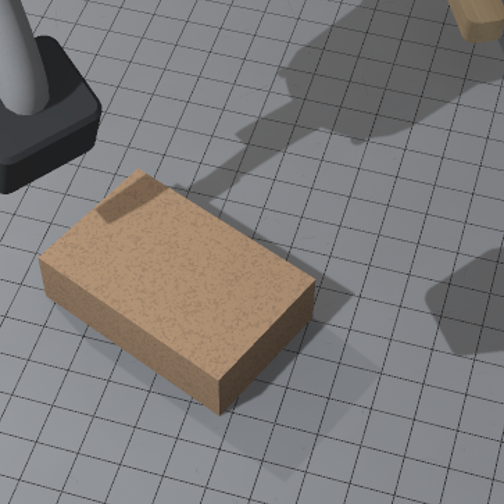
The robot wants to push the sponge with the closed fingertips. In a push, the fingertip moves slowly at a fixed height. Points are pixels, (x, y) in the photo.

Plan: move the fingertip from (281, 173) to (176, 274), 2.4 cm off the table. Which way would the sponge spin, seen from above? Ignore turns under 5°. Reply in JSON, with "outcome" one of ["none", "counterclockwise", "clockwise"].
{"outcome": "none"}
